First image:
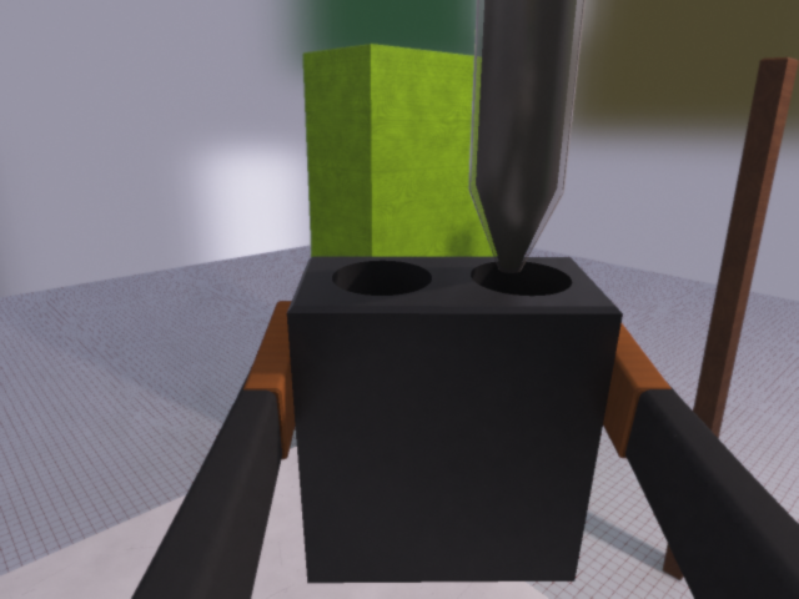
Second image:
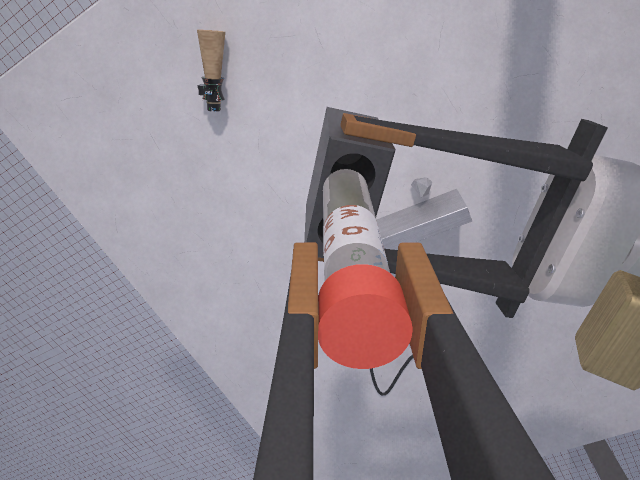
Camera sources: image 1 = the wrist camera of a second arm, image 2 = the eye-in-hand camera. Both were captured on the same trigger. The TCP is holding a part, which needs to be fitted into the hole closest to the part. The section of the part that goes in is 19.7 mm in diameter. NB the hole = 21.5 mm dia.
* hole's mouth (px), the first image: (520, 277)
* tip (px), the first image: (509, 269)
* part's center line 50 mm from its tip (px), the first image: (528, 18)
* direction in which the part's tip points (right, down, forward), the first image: [0.00, 0.92, 0.39]
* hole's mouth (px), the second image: (352, 175)
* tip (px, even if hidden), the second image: (343, 176)
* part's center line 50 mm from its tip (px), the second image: (349, 222)
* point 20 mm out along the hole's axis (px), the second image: (356, 190)
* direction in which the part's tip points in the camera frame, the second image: [0.00, -0.47, 0.88]
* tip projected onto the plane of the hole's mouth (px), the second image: (343, 176)
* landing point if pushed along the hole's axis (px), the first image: (509, 270)
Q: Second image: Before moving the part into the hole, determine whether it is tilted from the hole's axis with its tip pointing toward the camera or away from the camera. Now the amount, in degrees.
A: toward, 0.6°
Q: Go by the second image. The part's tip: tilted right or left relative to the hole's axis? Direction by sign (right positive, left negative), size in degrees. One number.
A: 0.5
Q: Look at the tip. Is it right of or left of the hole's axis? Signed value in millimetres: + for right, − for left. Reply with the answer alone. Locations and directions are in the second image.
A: -4.6
